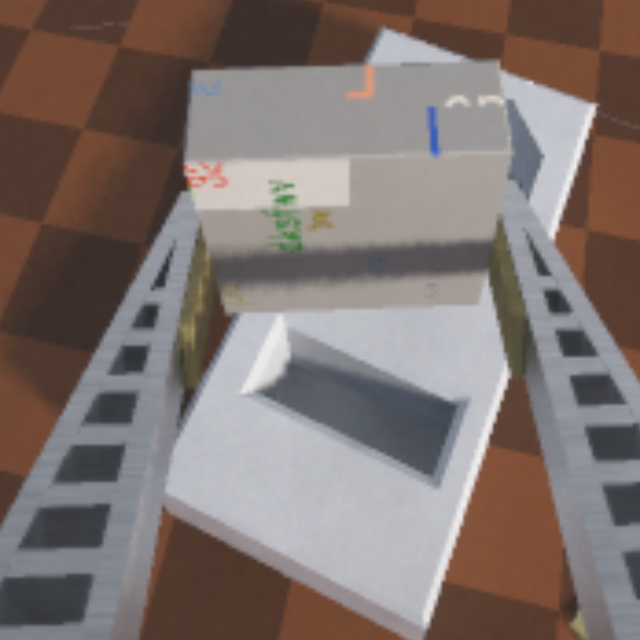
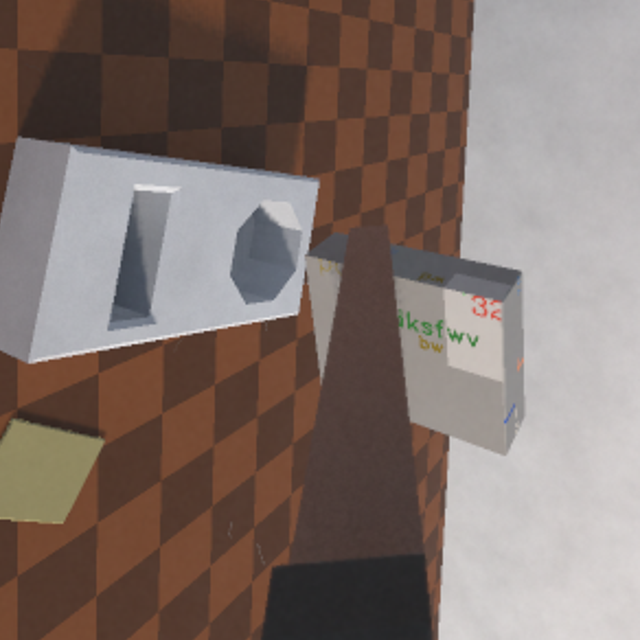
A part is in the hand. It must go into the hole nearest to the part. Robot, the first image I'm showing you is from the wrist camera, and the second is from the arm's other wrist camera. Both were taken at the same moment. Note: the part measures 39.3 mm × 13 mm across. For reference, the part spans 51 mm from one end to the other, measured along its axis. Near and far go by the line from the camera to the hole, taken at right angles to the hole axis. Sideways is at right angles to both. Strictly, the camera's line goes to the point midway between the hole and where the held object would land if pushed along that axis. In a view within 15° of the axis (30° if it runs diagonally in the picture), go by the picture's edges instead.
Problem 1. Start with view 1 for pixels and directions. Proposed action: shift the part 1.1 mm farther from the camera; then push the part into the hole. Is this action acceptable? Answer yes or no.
No. Roll the part 25.7 degrees clockwise, as seen from its back end. Then make that move, and guide it straight in.

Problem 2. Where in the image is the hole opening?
(355, 395)

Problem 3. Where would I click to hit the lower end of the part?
(351, 268)

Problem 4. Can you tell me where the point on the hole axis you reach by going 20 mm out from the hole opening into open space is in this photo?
(354, 365)

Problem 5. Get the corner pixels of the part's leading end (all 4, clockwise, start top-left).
(230, 233), (469, 225), (478, 305), (226, 314)

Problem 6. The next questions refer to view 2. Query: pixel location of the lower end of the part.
(327, 310)

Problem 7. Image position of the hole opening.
(146, 256)

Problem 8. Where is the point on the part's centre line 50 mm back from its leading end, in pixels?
(510, 363)

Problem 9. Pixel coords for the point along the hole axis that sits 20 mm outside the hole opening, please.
(189, 268)

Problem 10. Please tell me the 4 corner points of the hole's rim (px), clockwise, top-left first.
(138, 190), (175, 193), (153, 318), (113, 324)

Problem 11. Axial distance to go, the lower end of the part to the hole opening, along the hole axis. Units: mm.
73.0 mm

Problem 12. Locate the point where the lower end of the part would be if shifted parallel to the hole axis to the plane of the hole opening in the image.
(143, 257)

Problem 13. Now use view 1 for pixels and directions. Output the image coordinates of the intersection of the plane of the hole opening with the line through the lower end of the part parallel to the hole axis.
(355, 400)
